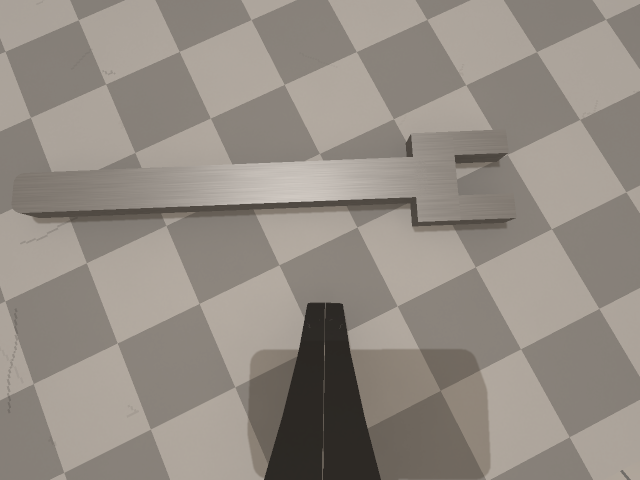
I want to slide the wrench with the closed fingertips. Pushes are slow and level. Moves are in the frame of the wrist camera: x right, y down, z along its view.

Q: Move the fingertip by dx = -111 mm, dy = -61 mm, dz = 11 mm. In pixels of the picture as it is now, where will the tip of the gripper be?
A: [4, 130]

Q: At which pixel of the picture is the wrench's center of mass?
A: [284, 185]

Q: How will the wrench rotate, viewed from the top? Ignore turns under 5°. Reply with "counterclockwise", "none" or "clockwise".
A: clockwise

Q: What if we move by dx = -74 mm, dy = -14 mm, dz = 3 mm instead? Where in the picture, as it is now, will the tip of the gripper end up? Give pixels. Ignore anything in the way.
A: [96, 267]
